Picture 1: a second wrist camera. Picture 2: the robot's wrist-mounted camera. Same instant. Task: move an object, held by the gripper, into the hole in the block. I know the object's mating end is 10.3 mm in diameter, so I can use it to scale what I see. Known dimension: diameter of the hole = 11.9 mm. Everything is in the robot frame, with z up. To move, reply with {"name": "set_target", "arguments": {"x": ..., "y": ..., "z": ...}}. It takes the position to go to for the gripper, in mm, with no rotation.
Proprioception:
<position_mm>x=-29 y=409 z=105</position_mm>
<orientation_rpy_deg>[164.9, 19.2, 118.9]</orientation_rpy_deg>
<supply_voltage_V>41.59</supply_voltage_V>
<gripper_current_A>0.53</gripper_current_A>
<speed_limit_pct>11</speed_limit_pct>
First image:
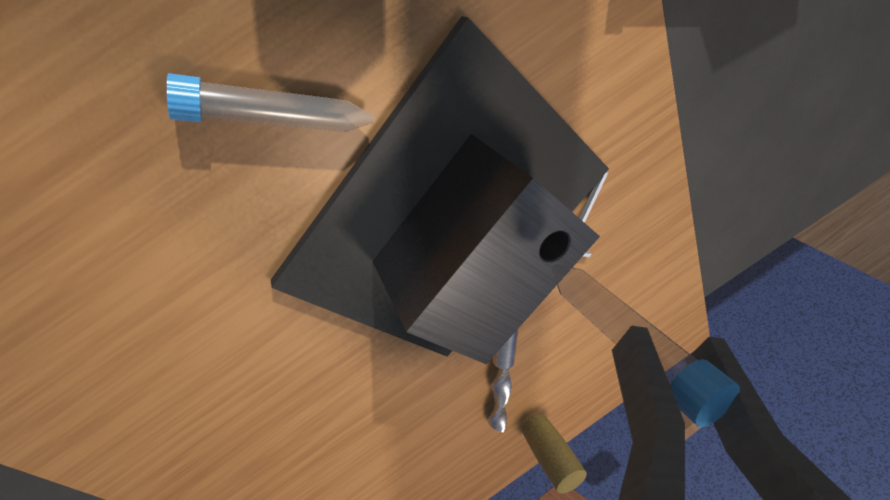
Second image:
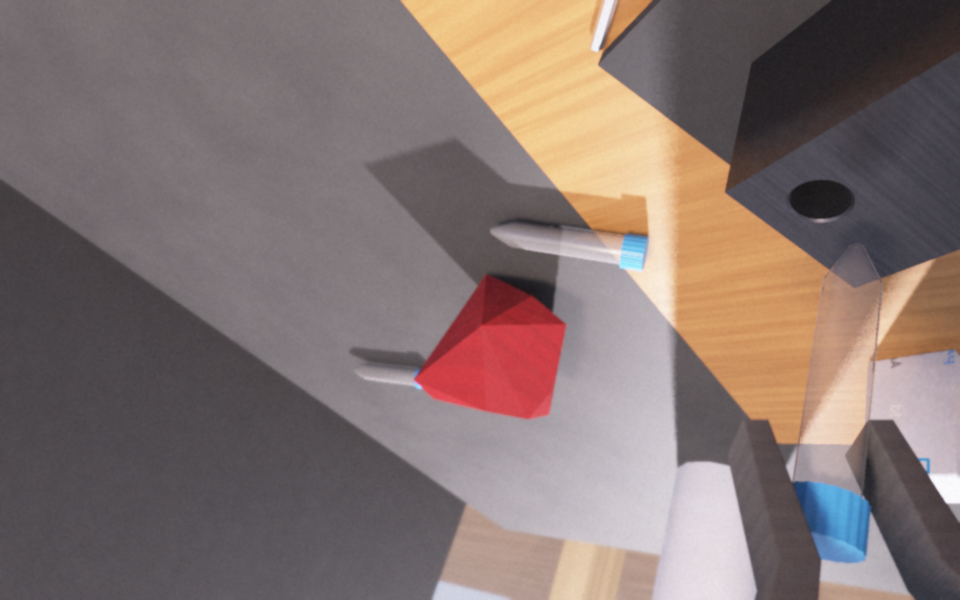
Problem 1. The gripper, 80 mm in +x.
{"name": "set_target", "arguments": {"x": 51, "y": 409, "z": 105}}
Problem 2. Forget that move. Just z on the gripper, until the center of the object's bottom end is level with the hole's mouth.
{"name": "set_target", "arguments": {"x": -29, "y": 409, "z": 94}}
